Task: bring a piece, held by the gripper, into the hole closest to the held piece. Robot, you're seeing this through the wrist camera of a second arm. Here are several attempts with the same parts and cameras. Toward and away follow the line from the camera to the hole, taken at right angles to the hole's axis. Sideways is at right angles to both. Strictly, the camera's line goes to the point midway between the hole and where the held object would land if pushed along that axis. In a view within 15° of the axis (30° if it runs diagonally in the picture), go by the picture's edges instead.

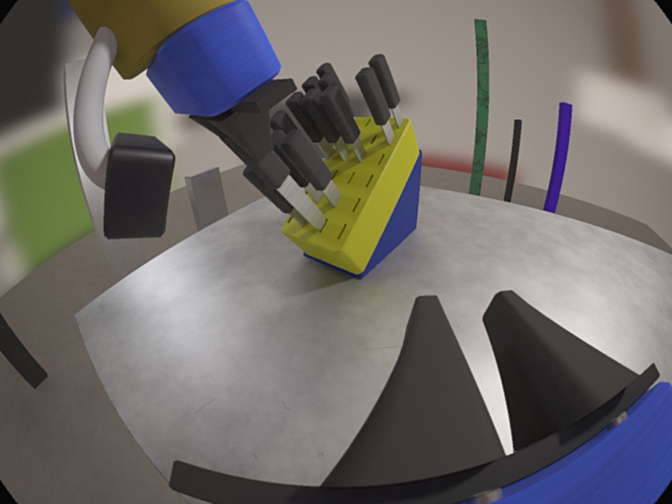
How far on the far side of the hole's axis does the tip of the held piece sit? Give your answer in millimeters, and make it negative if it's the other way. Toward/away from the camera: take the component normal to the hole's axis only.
0.4
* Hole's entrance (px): (323, 225)
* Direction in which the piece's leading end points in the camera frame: [0.42, 0.42, 0.81]
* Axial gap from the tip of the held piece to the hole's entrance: 0.2 mm

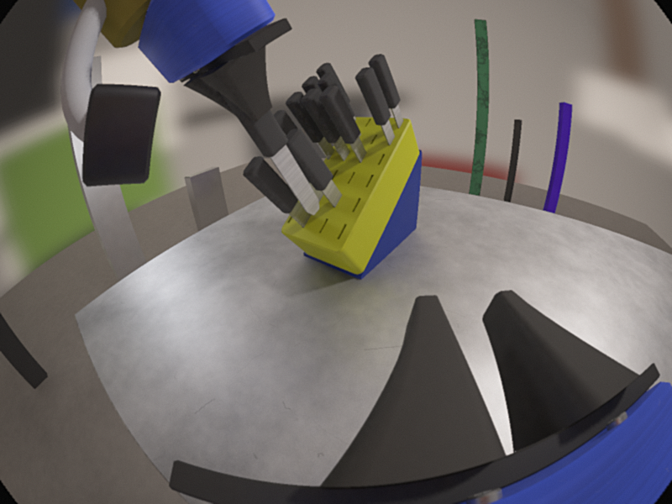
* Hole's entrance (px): (323, 225)
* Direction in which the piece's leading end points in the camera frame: [0.35, 0.53, 0.78]
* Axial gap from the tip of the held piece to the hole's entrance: 21.9 mm

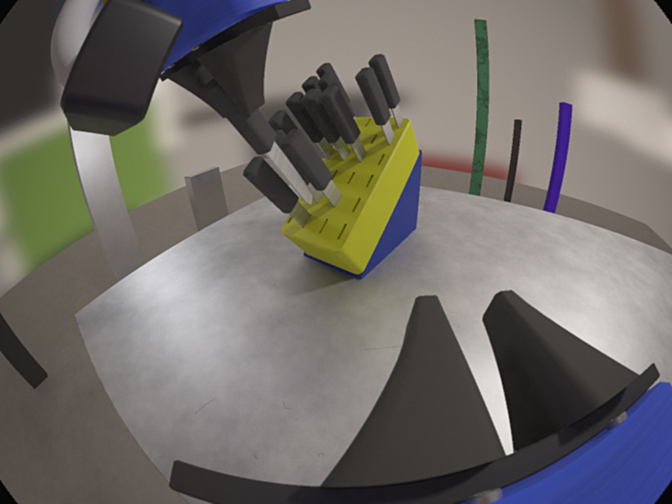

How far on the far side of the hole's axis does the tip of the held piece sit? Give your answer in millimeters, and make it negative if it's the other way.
3.0
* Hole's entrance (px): (323, 225)
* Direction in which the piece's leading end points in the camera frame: [0.35, 0.40, 0.85]
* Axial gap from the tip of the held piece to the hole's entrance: 30.0 mm

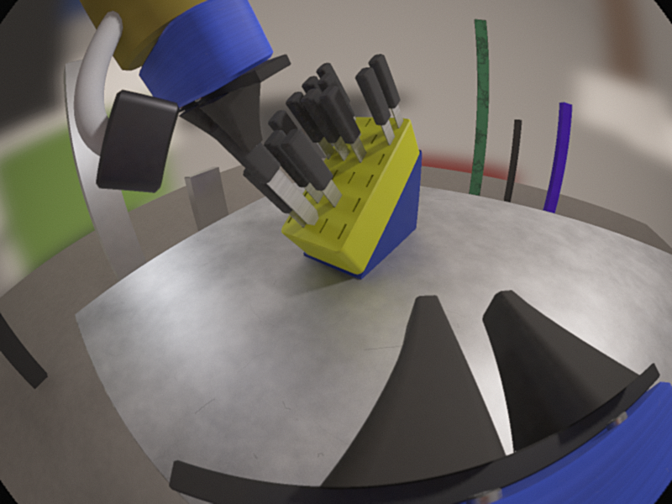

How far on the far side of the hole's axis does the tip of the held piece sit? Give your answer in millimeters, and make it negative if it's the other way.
4.5
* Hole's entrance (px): (323, 225)
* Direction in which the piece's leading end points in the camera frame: [0.43, 0.43, 0.80]
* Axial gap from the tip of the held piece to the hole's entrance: 5.9 mm
